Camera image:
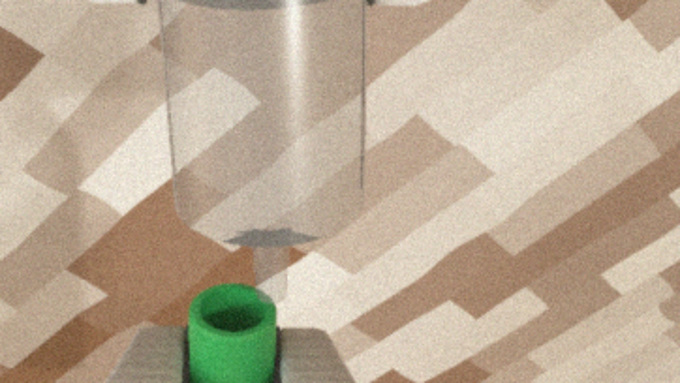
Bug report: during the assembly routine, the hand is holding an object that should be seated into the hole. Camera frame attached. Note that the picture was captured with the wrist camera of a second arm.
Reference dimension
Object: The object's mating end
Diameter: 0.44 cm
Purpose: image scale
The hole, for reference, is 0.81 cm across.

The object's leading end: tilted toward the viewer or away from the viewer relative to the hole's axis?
Toward
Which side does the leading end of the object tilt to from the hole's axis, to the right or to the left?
Right
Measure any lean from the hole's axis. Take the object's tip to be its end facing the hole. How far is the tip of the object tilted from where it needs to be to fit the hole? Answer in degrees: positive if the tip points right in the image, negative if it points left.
+3°
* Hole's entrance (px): [233, 309]
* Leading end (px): [271, 294]
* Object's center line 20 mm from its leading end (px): [267, 141]
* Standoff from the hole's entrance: 2 mm
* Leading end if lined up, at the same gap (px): [233, 297]
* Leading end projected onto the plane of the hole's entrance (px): [271, 307]
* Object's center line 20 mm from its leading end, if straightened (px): [278, 149]
